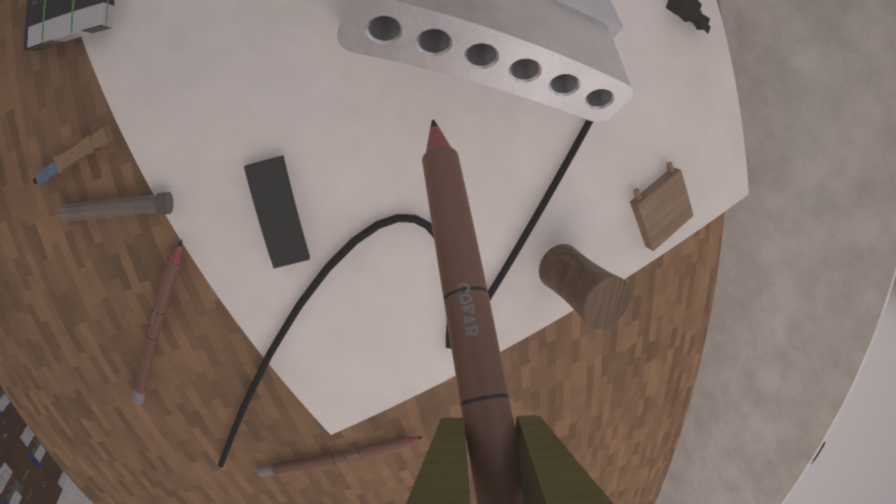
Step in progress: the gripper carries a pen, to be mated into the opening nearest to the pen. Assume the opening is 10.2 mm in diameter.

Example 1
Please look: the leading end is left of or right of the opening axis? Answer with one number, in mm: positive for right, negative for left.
1
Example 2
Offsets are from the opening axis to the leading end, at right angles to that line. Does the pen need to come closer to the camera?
Yes.
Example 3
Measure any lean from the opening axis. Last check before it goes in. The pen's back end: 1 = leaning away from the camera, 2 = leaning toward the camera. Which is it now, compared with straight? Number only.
2
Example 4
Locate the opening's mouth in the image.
(434,42)
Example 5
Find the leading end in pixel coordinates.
(433,120)
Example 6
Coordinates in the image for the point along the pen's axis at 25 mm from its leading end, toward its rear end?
(446,189)
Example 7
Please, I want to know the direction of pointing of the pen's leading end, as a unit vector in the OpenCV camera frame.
[-0.15, -0.87, 0.47]
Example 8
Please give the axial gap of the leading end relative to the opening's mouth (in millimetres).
29
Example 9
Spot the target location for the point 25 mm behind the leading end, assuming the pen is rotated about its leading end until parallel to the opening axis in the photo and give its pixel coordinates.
(431,196)
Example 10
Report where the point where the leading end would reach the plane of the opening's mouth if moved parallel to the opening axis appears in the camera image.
(435,54)
